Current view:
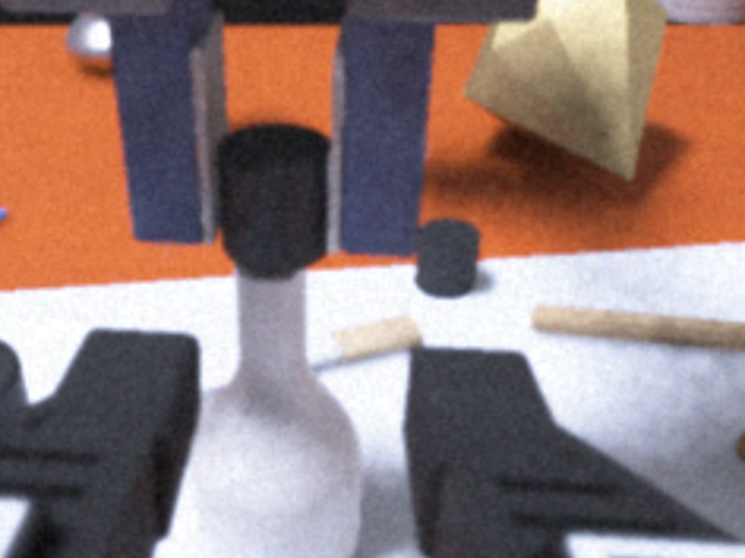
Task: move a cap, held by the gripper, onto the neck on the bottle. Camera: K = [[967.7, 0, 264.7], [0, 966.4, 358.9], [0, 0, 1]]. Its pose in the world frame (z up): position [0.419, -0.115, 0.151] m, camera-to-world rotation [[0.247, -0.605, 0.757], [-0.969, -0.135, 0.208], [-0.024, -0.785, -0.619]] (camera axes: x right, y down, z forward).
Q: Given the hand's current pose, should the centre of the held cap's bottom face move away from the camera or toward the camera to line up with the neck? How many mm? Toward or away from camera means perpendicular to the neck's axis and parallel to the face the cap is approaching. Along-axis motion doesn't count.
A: 9.5 mm away
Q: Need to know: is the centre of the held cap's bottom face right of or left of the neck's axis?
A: Right
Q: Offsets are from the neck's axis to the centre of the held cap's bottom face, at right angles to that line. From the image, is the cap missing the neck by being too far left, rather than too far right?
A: No
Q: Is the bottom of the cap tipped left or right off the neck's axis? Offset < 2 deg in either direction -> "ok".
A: ok
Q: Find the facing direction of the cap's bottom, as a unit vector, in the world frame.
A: [0.00, 0.00, -1.00]
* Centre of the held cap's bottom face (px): [277, 244]
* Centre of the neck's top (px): [270, 260]
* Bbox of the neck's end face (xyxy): [233, 241, 308, 281]
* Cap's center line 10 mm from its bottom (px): [276, 185]
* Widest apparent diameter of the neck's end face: 75 px
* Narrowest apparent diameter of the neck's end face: 40 px
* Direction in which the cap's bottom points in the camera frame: [0.02, 0.79, 0.62]
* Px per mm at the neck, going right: 6.0
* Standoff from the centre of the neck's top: 9.0 mm
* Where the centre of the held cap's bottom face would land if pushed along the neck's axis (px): [278, 293]
